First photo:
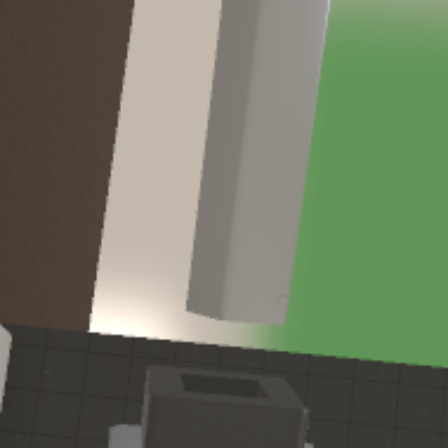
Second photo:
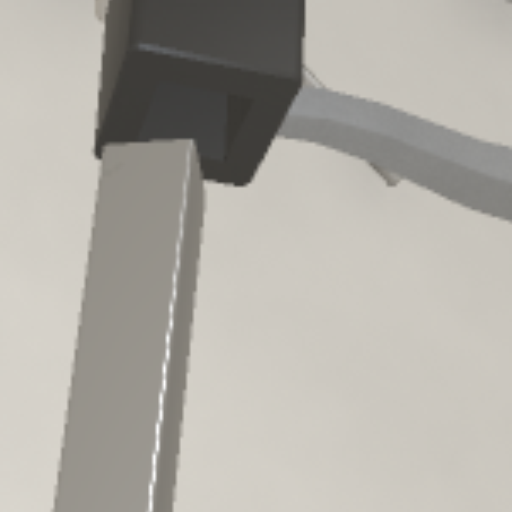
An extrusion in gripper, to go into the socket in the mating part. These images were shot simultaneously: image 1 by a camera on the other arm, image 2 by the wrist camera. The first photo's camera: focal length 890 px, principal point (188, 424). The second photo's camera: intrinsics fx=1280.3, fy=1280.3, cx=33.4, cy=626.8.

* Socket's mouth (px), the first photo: (223, 385)
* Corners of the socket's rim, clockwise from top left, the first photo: (179, 373), (258, 380), (270, 399), (184, 391)
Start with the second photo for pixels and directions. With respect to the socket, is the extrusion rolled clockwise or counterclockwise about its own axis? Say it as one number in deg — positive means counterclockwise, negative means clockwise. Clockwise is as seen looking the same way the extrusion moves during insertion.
24
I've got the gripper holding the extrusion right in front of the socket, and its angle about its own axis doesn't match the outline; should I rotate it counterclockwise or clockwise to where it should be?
Rotate it 24° clockwise.
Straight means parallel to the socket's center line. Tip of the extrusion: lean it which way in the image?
Left
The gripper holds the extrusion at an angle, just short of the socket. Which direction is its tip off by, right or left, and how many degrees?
Right, 2 degrees
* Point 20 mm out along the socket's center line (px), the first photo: (242, 228)
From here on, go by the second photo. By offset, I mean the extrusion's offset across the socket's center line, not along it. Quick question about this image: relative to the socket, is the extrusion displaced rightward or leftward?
It's displaced leftward.
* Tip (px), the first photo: (234, 317)
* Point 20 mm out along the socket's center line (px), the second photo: (183, 275)
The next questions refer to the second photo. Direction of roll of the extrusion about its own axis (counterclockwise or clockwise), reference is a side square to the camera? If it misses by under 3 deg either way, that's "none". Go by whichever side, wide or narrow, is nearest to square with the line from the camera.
Counterclockwise
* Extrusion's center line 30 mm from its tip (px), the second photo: (126, 413)
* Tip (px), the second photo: (155, 173)
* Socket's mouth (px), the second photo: (193, 122)
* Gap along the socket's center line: 8 mm
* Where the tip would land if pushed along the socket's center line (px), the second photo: (159, 110)
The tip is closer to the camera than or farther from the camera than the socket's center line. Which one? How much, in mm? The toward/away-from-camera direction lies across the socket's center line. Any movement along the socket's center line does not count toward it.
Closer, 2 mm
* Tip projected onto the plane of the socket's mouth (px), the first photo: (226, 379)
